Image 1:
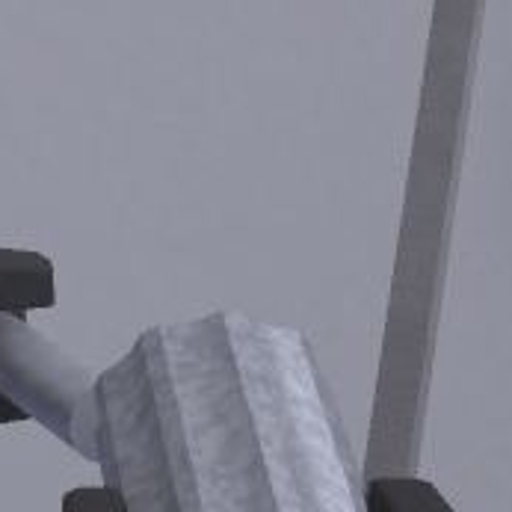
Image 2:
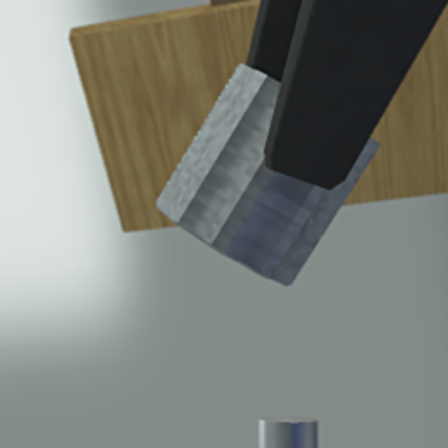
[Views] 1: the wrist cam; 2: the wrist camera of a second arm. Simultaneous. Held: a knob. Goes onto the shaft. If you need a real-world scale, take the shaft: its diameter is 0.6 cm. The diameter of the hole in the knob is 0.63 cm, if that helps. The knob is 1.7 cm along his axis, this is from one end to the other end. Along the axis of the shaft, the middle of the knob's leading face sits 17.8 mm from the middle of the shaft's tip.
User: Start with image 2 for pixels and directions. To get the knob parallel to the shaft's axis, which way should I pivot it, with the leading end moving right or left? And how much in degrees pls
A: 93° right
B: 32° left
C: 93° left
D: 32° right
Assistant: D

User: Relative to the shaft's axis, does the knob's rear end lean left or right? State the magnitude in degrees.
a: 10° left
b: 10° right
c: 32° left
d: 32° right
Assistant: d

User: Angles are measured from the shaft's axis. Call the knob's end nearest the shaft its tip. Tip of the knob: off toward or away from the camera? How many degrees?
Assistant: Away, 8°

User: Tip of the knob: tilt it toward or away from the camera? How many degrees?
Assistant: Toward, 8°

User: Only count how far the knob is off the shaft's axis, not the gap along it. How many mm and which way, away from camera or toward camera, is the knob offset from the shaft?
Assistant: 1.3 mm toward the camera.

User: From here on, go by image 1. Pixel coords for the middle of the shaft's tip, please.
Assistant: (106,423)

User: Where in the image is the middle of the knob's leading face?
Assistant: (208,398)

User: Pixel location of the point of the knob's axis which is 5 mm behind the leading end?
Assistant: (223,455)

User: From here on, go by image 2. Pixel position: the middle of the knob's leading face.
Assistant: (221,245)

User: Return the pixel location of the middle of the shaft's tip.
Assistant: (287,419)

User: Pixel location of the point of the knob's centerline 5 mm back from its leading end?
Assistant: (247,203)

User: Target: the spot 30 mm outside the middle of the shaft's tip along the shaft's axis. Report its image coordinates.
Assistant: (285,128)

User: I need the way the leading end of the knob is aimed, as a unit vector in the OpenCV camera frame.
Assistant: [-0.50, 0.85, 0.17]

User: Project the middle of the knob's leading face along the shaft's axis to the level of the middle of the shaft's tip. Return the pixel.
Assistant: (223,419)

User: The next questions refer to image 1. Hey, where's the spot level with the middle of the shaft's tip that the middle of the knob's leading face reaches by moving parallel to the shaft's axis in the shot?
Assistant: (103,335)
